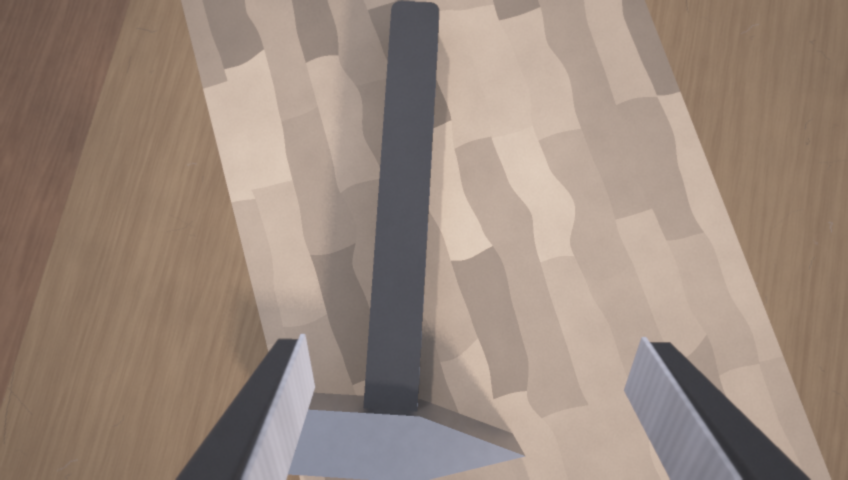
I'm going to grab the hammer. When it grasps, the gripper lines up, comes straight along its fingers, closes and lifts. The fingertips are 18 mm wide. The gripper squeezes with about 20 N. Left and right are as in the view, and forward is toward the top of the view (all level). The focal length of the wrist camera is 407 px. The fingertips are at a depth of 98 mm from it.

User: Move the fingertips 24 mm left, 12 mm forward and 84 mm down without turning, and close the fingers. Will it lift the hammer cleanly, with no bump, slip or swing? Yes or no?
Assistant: Yes
